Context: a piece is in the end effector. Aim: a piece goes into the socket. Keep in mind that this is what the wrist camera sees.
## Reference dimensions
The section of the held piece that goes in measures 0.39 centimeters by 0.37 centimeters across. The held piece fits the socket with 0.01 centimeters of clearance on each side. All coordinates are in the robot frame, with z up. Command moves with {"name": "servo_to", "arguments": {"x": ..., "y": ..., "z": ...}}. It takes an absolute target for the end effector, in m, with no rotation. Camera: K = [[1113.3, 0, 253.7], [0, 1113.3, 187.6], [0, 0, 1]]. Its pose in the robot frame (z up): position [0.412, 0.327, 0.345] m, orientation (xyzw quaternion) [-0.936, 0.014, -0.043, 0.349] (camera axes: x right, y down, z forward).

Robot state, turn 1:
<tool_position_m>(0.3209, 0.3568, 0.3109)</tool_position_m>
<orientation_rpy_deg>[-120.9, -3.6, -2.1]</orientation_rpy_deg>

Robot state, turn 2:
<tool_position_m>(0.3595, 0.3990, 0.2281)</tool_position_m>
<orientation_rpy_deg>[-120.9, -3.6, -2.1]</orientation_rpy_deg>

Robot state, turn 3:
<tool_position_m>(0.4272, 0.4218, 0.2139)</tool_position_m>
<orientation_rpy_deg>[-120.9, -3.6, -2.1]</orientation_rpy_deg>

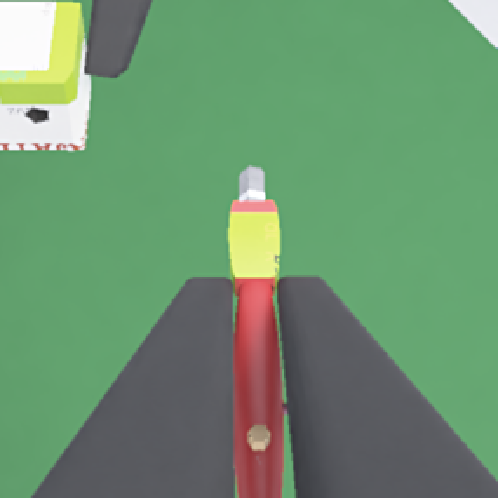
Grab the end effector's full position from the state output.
(0.4272, 0.4218, 0.2139)

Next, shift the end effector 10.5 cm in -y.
{"name": "servo_to", "arguments": {"x": 0.4272, "y": 0.3168, "z": 0.2139}}

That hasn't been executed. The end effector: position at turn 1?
(0.3209, 0.3568, 0.3109)

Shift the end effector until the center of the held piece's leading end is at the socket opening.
{"name": "servo_to", "arguments": {"x": 0.3936, "y": 0.4345, "z": 0.2130}}
